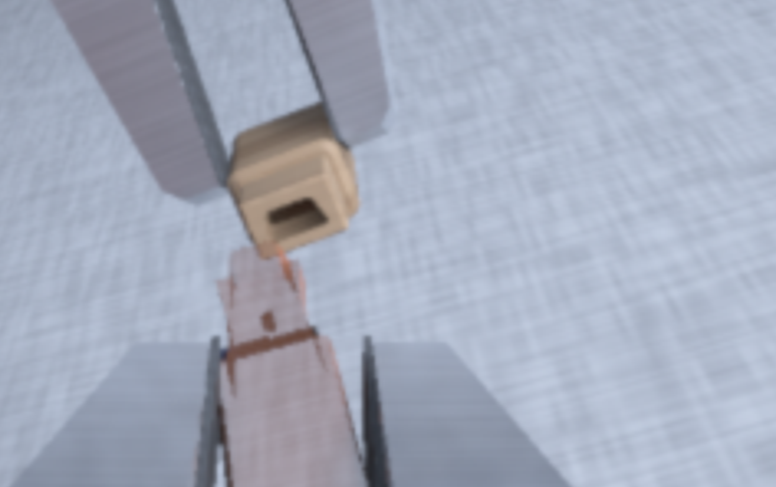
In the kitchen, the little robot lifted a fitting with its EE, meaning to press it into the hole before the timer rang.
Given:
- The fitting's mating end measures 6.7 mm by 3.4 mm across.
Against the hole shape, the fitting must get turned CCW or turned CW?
CCW
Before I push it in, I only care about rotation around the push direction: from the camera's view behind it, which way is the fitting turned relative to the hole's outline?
Clockwise
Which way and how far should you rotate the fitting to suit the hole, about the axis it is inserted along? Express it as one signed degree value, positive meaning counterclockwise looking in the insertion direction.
+7°
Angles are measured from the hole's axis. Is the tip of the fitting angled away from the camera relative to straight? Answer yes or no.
no
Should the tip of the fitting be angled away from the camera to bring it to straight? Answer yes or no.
yes
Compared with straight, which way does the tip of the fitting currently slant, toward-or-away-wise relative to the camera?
Toward the camera
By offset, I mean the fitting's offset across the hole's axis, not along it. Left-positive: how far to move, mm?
-3.9 mm
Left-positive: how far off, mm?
3.9 mm
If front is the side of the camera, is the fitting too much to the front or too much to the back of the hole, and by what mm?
Too much to the back, 1.6 mm.
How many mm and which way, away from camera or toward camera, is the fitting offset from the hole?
1.6 mm away from the camera.
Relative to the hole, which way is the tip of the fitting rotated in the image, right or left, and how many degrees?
Left, 5 degrees
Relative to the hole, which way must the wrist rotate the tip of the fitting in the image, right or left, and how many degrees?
Right, 5 degrees
